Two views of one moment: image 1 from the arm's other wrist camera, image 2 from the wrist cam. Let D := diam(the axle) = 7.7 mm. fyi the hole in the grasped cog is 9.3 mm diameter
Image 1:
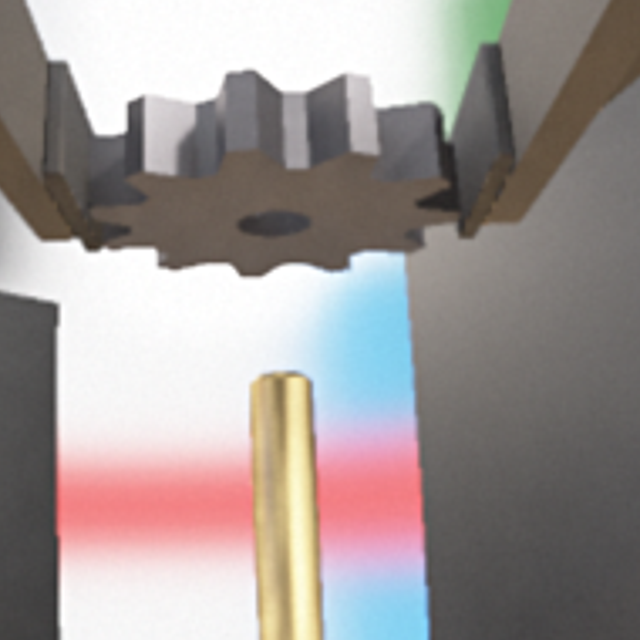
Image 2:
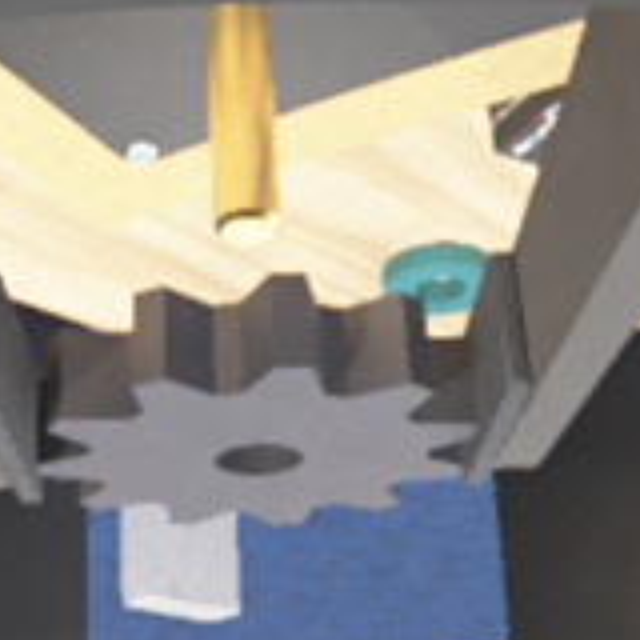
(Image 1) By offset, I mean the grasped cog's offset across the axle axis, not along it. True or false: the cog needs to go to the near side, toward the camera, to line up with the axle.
False
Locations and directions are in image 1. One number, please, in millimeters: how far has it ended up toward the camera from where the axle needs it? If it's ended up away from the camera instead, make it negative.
+1.5 mm
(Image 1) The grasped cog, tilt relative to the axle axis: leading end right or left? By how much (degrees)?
0 degrees
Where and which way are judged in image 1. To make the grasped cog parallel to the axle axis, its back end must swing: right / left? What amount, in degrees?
0 degrees
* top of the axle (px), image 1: [280, 375]
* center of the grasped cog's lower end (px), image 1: [274, 224]
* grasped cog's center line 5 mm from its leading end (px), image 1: [272, 186]
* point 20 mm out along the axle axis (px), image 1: [273, 217]
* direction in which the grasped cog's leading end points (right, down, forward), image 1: [0.04, 0.96, -0.27]
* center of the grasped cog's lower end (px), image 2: [254, 376]
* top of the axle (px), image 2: [247, 232]
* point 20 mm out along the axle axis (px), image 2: [255, 394]
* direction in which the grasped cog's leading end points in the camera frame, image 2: [-0.04, -0.96, 0.27]
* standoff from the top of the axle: 1.86 cm
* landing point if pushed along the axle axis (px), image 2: [247, 225]
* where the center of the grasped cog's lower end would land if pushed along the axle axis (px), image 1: [280, 373]
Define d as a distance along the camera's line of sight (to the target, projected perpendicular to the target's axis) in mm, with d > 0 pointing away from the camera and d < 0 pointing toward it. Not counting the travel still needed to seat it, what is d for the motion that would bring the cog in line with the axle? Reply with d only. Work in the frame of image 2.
1.5
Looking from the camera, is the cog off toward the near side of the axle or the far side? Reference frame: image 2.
Near side
